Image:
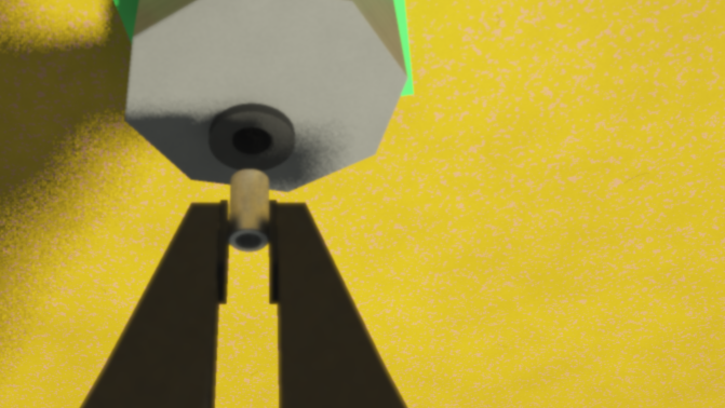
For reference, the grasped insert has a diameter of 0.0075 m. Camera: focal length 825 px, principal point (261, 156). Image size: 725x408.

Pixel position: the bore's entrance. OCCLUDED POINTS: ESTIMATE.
(251, 142)
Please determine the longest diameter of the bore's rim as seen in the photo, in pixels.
39 px
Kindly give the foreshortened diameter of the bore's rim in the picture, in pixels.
27 px
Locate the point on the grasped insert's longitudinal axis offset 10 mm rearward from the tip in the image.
(248, 222)
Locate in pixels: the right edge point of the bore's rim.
(271, 143)
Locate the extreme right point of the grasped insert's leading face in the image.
(268, 182)
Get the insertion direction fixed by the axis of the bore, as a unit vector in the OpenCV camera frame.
[0.00, -0.73, 0.68]
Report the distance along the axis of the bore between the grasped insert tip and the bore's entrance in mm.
20.1 mm
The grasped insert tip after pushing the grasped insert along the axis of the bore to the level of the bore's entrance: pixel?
(250, 110)
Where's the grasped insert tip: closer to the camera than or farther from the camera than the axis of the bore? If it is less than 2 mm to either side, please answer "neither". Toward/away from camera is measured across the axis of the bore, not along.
closer
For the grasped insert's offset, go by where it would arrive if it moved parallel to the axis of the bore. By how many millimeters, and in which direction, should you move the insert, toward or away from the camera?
9.9 mm away from the camera
